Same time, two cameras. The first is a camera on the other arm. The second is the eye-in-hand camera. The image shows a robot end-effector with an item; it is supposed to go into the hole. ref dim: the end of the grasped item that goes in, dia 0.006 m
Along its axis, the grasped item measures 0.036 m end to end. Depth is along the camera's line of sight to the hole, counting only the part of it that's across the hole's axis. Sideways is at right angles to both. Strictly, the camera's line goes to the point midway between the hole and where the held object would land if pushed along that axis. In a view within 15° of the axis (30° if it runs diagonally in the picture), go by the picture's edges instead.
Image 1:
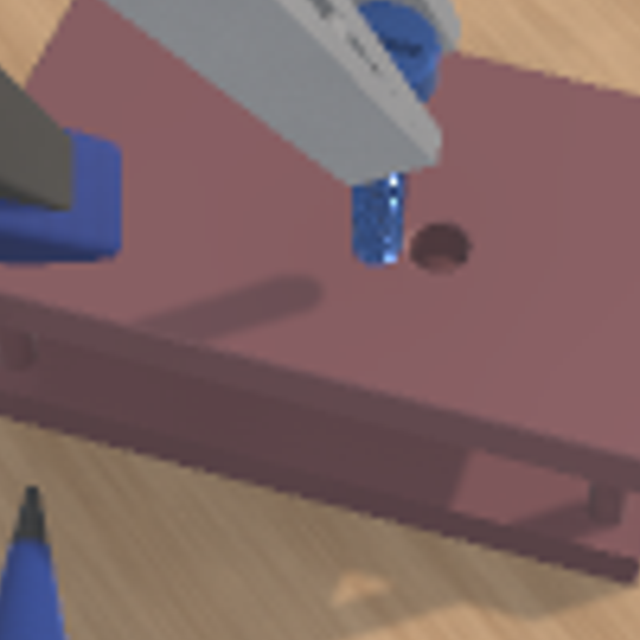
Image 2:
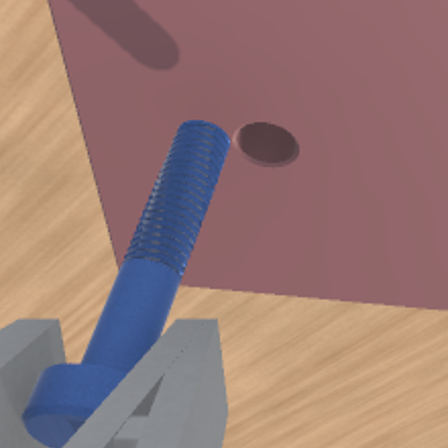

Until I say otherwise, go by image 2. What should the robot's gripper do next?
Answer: Swing the item's back end 2° to the right and 5° toward the viewer, pivoting on its tip. Shift the item 6.8 mm to the right and 4.0 mm away from the viewer. Then guide it straight in.

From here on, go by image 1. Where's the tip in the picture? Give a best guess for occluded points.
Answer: [376, 245]

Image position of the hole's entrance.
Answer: [438, 246]

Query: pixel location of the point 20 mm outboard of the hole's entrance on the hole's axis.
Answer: [437, 130]

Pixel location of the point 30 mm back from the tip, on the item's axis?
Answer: [381, 78]

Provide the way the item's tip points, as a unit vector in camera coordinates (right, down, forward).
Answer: [-0.08, 0.43, 0.90]

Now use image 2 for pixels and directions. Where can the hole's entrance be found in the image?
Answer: [266, 145]

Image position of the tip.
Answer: [204, 136]

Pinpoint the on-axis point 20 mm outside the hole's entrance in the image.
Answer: [229, 282]

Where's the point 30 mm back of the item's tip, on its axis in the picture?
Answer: [109, 381]

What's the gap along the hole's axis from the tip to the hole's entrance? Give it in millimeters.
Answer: 4.7 mm

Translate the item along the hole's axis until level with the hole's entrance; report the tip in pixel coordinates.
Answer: [214, 106]

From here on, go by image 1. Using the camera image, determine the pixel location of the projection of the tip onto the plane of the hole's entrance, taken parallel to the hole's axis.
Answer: [377, 270]

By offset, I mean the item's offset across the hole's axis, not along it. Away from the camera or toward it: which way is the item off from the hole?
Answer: toward

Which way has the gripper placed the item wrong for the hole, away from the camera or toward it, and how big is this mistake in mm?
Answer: Toward the camera, 3.4 mm.

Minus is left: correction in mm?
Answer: 7.1 mm

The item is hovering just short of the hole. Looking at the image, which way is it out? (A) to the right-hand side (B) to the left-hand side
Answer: B
